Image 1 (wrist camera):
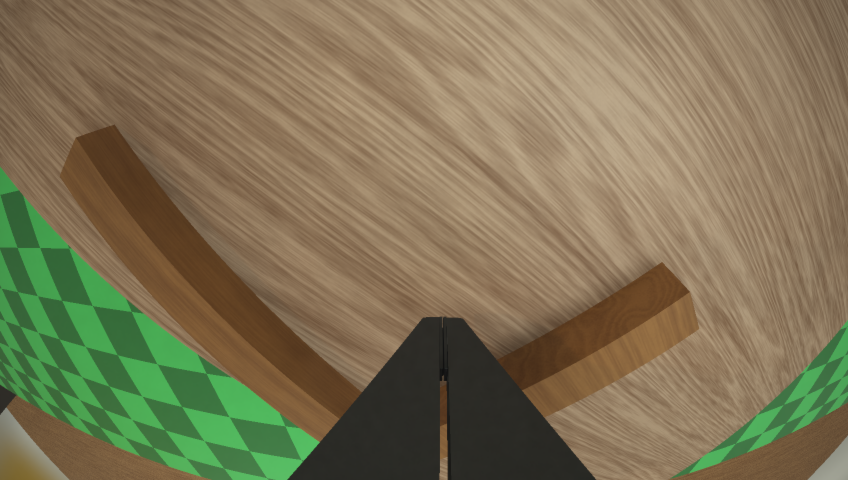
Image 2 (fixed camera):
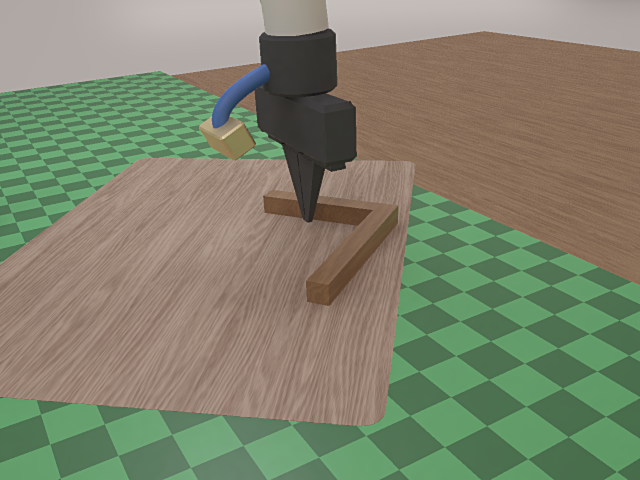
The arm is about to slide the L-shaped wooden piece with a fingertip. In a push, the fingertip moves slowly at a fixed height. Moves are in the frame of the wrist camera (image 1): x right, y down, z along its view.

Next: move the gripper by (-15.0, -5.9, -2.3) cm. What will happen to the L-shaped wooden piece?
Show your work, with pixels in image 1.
The push goes from (442, 322) to (27, 139).
In image 1, it goes mostly left.
The center of mass is at (359, 359). Projected to the push's height, it's at (356, 370).
The push's line passes above the center of mass.
Pushing left, above the center of mass, turns it counterclockwise.
Answer: It slides, and turns counterclockwise by about 5° (seen from above).

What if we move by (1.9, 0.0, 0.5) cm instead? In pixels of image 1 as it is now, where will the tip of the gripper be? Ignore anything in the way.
(506, 317)

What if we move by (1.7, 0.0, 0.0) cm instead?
(501, 321)
